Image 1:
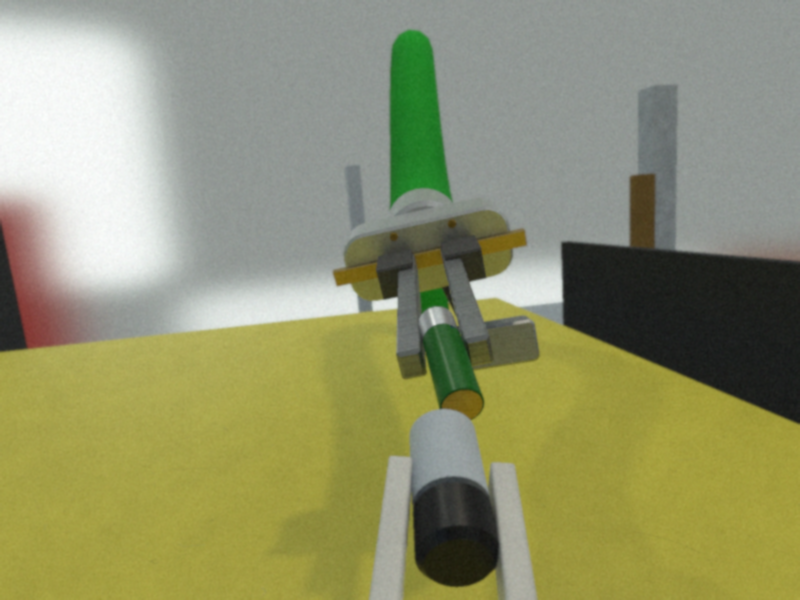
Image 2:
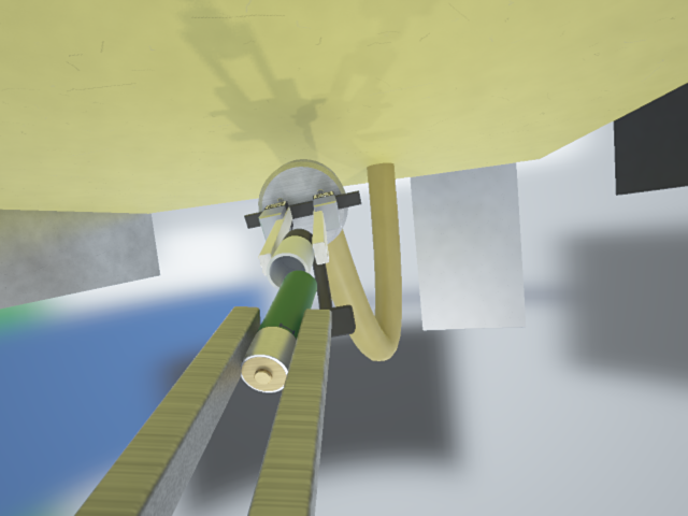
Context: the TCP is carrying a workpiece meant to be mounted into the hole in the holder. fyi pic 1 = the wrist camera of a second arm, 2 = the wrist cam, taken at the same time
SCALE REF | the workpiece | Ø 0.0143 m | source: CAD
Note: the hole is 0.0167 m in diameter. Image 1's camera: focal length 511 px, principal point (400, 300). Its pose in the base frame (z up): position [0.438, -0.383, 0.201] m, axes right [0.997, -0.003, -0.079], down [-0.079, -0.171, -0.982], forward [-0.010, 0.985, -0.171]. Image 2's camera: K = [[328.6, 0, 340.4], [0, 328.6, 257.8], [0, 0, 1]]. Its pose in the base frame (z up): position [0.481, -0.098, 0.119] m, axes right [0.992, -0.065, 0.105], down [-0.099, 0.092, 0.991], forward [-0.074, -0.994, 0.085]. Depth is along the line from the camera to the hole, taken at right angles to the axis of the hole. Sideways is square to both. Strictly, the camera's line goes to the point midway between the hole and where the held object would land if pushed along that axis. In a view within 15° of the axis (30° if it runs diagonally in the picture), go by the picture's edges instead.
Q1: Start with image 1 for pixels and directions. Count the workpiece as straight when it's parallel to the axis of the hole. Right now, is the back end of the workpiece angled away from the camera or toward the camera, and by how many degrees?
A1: Toward the camera, 5 degrees
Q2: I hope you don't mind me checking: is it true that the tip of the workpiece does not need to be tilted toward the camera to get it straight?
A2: No
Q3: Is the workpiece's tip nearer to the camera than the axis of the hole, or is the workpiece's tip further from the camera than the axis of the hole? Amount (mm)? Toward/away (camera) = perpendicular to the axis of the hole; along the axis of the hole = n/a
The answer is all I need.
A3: nearer, 0.6 mm
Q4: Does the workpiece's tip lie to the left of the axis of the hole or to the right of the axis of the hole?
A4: right
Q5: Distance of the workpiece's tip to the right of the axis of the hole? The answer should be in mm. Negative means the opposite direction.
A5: 7.3
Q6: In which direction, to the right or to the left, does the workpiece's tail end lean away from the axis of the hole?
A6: left
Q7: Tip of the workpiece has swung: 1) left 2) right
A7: 2
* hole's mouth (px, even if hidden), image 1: (442, 435)
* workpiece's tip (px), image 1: (462, 406)
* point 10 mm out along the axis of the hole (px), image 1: (439, 414)
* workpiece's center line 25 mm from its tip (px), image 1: (447, 359)
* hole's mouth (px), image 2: (287, 273)
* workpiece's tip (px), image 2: (300, 285)
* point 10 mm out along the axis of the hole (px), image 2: (283, 282)
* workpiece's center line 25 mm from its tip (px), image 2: (285, 321)
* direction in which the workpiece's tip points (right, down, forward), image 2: [0.09, -0.43, 0.90]
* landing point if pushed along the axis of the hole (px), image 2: (303, 274)
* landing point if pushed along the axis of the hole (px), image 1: (467, 430)
